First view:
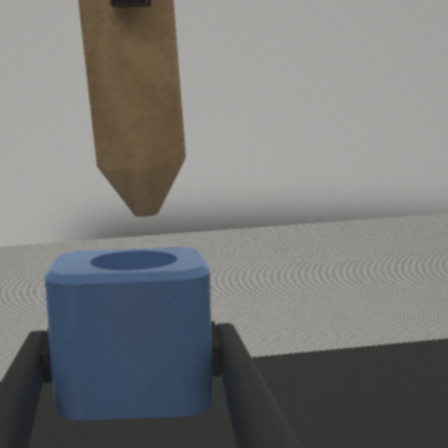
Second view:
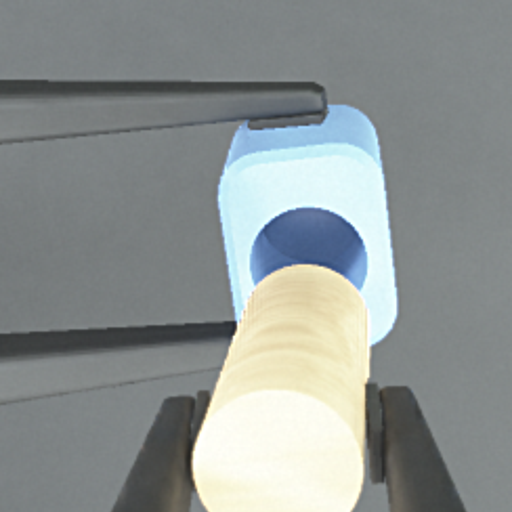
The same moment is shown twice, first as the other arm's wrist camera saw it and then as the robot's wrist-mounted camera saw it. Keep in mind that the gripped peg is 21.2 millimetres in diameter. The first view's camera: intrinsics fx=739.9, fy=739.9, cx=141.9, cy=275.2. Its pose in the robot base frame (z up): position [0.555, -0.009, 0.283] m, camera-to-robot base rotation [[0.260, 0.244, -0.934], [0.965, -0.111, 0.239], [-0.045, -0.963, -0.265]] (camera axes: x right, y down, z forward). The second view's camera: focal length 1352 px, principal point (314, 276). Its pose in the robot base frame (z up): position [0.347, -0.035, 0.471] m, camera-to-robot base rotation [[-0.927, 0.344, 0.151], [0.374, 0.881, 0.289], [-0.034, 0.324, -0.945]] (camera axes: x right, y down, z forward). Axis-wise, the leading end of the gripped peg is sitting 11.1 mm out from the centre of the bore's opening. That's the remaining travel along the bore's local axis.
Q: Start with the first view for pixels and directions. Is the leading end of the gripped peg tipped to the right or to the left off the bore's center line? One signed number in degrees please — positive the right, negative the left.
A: 3
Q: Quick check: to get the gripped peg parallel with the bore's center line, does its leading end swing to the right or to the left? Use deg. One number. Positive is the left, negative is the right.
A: 3
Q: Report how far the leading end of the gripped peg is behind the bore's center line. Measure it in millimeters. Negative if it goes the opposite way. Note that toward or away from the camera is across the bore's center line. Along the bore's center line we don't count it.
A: 0
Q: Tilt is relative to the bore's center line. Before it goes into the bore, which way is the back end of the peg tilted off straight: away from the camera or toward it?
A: The back end is tilted 2° toward the camera.
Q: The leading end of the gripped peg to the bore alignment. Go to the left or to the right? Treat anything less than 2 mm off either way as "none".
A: left
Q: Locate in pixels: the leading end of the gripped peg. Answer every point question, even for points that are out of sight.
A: (146, 214)
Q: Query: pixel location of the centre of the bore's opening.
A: (133, 259)
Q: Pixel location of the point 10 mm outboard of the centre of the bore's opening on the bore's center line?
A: (131, 219)
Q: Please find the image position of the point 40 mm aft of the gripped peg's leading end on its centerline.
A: (129, 41)
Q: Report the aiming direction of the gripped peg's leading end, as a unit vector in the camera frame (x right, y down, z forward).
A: [0.09, 0.96, 0.28]
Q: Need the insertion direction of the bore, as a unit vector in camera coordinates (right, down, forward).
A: [0.04, 0.97, 0.24]
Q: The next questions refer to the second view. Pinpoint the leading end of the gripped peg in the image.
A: (310, 303)
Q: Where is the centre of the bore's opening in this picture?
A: (308, 263)
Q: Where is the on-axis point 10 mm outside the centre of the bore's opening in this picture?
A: (307, 282)
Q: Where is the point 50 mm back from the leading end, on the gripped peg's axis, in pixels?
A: (289, 410)
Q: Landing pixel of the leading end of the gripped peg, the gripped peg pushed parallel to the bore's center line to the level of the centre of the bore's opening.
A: (311, 282)
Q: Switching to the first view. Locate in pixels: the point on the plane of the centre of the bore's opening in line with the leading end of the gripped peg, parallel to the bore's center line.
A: (148, 259)
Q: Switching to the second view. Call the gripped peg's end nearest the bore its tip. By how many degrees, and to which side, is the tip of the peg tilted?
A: 3° to the right
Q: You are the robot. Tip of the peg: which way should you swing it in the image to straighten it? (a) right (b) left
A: b
